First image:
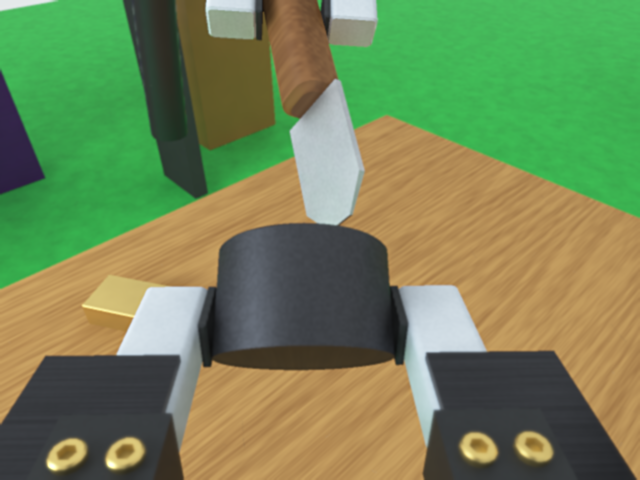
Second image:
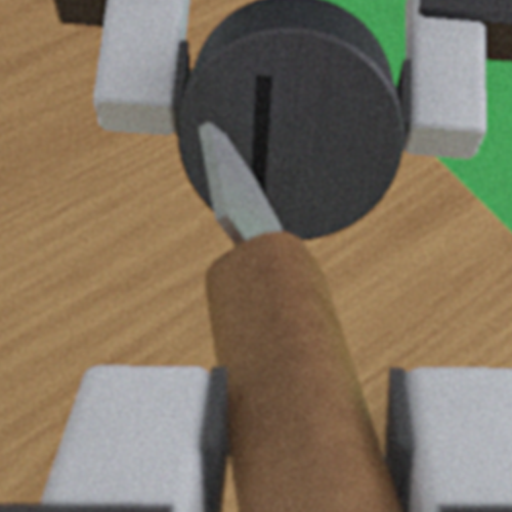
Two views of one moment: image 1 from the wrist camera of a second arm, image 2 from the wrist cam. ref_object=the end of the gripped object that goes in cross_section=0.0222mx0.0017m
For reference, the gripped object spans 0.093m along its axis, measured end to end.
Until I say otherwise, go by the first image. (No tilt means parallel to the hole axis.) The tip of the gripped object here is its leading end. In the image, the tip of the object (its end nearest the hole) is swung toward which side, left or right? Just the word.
right
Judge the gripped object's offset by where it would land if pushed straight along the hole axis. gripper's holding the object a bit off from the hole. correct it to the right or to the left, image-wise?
to the left
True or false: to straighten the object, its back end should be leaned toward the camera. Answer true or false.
true
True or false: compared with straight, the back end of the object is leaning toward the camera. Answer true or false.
false
